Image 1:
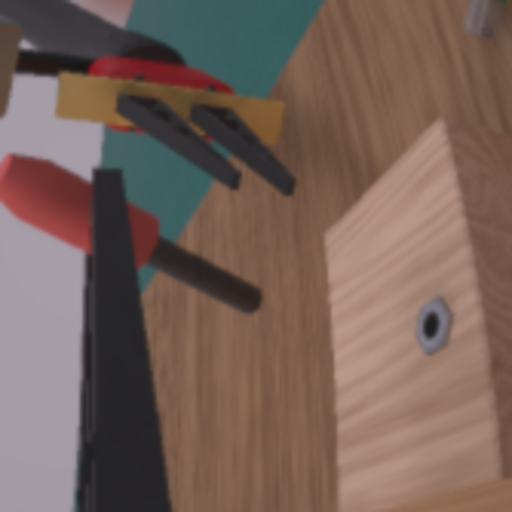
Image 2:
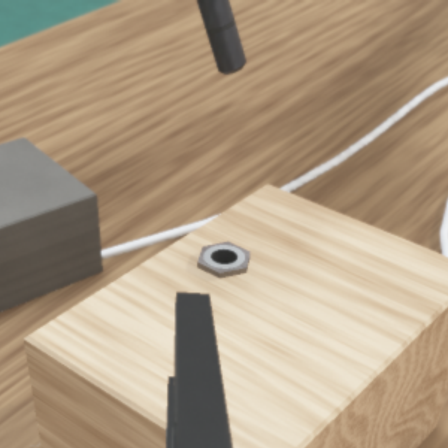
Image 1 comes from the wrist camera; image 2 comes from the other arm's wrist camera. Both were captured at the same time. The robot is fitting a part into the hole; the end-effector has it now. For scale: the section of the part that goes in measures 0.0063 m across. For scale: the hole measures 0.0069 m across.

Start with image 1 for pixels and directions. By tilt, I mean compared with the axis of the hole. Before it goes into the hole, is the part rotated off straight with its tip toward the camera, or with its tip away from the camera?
It's rotated with its tip away from the camera.
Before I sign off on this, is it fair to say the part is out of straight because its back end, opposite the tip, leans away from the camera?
No
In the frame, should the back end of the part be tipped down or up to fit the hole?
down
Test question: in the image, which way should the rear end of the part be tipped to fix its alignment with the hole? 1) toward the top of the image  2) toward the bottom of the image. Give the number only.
2
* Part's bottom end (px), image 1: x=255, y=302
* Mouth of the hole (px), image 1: x=431, y=325
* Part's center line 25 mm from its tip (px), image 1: x=161, y=254
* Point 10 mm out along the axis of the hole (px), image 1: x=398, y=320
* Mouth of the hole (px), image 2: x=224, y=256
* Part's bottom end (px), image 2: x=233, y=70
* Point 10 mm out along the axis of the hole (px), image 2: x=225, y=222
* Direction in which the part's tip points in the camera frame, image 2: [0.32, 0.78, 0.54]
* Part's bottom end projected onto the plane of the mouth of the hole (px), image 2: x=225, y=254
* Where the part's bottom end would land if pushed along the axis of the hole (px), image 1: x=432, y=328
